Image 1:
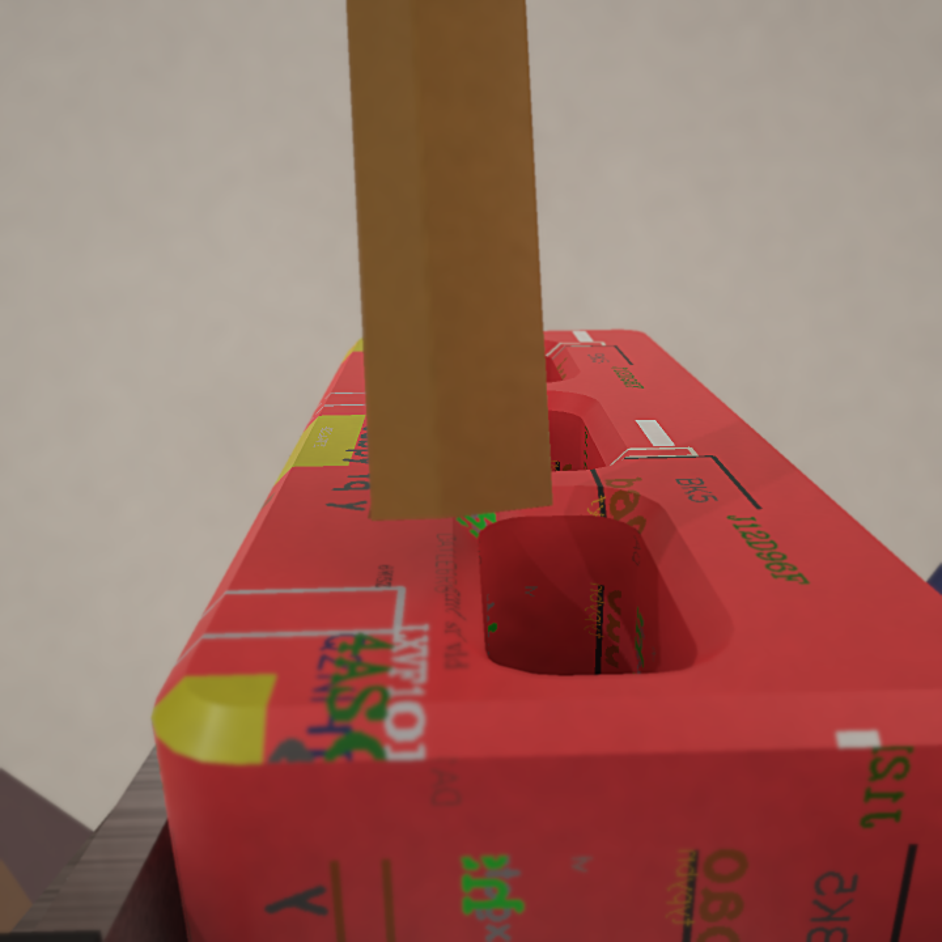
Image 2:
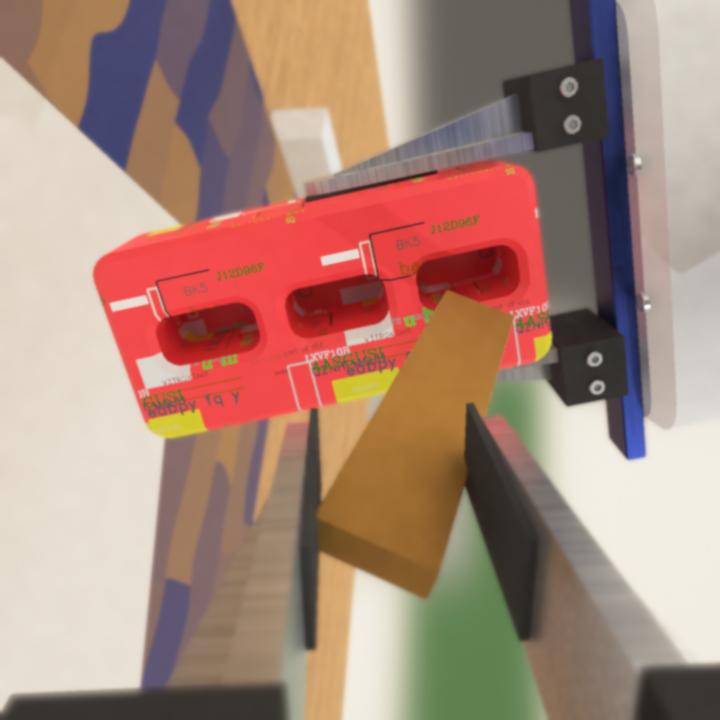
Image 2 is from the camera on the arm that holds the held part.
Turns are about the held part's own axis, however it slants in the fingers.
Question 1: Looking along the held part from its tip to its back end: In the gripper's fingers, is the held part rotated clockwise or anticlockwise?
anticlockwise
